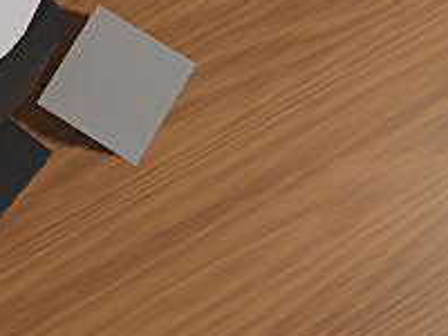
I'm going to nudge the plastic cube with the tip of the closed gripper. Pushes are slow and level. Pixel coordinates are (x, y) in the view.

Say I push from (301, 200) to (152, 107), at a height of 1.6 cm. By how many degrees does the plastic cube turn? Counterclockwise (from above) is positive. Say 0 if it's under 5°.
0

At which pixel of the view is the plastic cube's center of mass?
(118, 86)

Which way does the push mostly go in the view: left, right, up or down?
left
